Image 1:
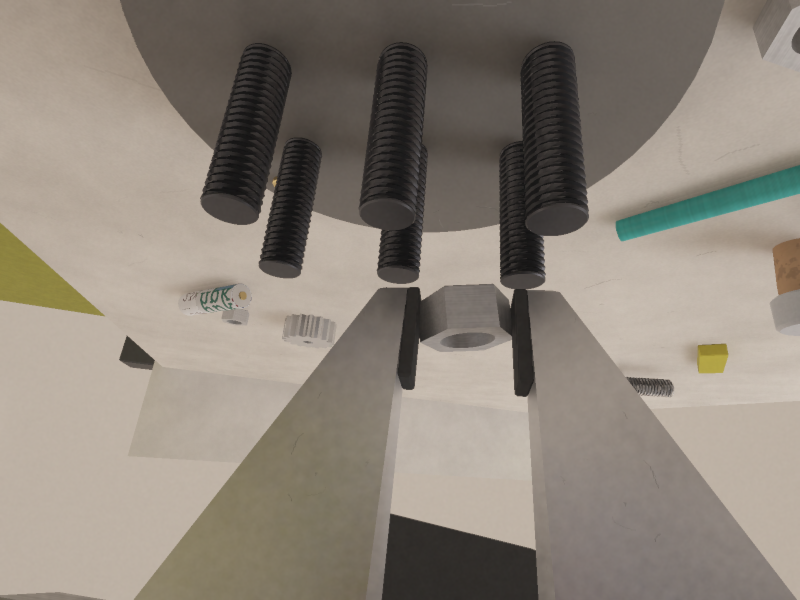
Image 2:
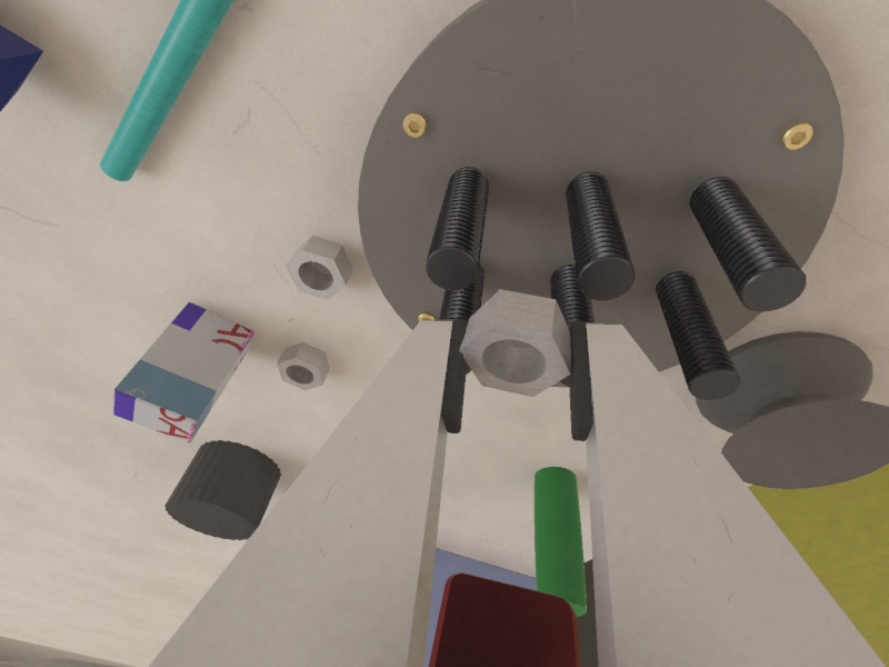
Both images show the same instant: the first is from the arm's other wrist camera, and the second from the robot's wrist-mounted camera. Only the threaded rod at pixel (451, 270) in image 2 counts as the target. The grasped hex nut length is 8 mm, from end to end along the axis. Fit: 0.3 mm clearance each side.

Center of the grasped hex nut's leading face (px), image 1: (463, 300)
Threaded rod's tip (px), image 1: (522, 282)
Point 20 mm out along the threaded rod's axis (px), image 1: (524, 372)
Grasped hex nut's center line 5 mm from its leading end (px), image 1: (465, 323)
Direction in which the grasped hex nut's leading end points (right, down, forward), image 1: [-0.04, -0.93, 0.38]
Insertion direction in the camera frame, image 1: [0.08, -0.94, 0.34]
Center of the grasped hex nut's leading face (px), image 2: (520, 327)
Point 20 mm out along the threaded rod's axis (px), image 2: (435, 347)
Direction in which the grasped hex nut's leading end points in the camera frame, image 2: [0.25, -0.69, 0.68]
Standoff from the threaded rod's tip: 7 mm
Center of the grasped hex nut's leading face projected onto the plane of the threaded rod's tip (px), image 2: (520, 301)
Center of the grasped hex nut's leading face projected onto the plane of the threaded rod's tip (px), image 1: (464, 267)

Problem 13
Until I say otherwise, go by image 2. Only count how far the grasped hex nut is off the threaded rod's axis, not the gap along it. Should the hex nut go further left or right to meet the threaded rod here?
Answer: left

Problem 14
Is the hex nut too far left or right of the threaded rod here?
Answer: right

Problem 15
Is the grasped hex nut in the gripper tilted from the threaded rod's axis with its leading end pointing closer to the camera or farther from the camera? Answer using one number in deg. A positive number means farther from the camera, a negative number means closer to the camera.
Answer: -2

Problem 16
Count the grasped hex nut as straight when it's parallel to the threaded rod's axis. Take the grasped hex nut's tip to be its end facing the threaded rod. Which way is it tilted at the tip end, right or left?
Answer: right

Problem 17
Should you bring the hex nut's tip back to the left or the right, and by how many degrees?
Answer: The left, 7°

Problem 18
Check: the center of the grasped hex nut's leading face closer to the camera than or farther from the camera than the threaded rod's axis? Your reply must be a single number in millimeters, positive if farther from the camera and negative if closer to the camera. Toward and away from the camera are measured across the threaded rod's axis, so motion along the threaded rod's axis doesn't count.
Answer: 6
